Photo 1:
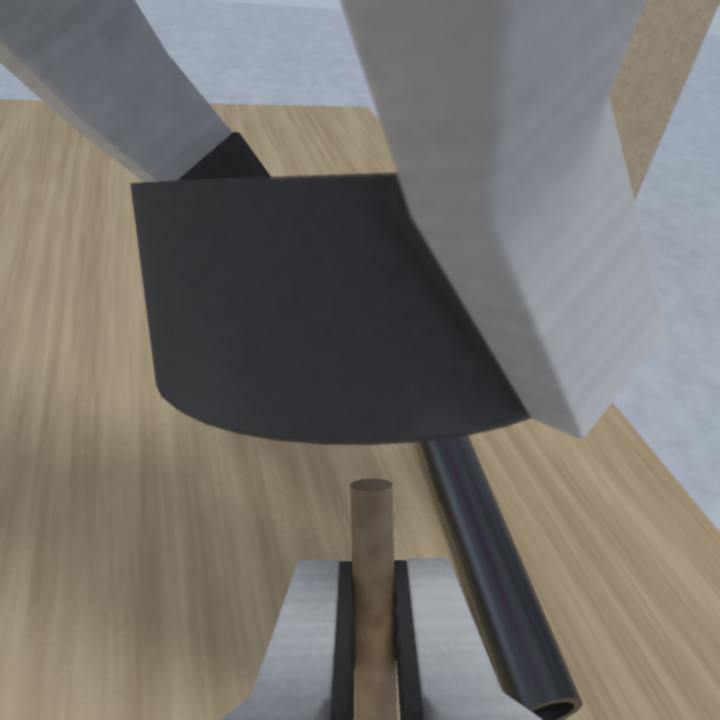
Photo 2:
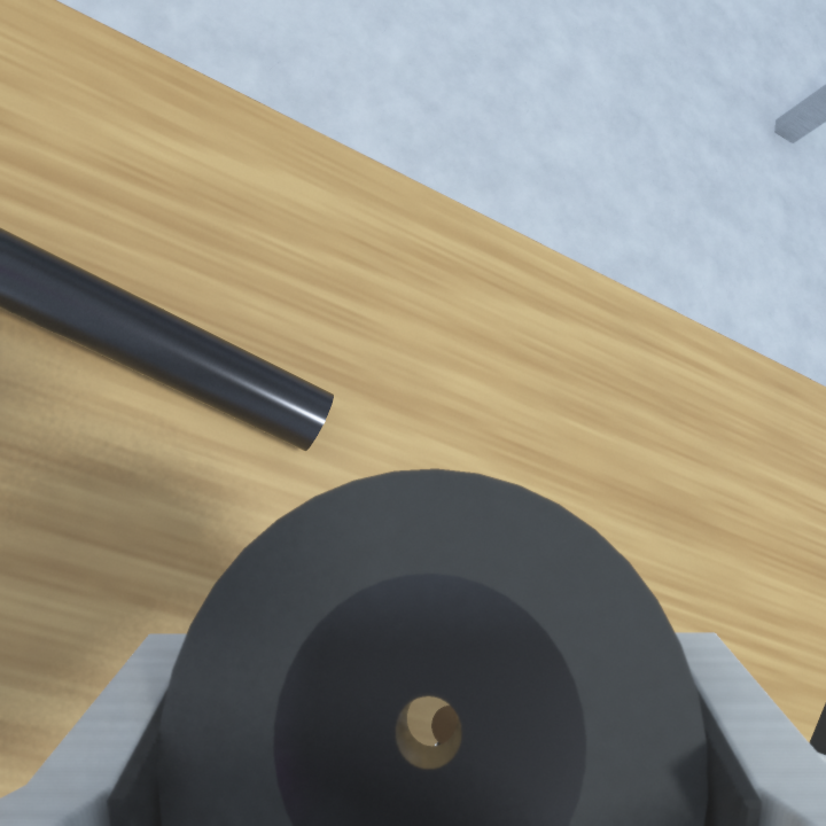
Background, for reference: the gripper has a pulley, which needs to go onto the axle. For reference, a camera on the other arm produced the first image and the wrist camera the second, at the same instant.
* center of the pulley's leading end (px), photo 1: (369, 364)
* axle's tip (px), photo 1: (371, 484)
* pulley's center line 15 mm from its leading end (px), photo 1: (366, 226)
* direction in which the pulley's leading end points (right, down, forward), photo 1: [0.03, 0.96, 0.28]
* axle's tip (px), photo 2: (450, 725)
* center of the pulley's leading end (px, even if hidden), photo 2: (432, 718)
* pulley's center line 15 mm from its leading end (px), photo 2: (429, 727)
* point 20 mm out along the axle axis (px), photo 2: (423, 718)
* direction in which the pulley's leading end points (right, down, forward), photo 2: [0.04, 0.35, 0.94]
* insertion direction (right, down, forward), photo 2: [0.18, 0.43, 0.89]
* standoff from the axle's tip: 13.5 mm
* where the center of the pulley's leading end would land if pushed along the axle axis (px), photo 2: (449, 723)
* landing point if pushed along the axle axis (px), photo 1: (372, 483)
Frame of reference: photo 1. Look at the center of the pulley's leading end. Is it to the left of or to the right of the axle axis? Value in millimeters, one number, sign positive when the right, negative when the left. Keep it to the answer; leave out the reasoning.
0.2
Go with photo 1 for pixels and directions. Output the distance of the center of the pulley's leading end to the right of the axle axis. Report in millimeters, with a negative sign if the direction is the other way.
0.2
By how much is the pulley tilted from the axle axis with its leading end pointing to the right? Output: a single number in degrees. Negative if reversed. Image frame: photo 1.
0.2
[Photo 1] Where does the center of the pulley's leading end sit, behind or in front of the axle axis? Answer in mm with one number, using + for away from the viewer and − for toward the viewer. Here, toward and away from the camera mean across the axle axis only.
0.3
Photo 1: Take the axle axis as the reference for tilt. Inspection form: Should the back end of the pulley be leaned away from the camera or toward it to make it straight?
The back end should be leaned 9.9° away from the camera.
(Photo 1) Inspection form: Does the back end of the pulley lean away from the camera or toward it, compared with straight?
The back end leans 9.9° toward the camera.
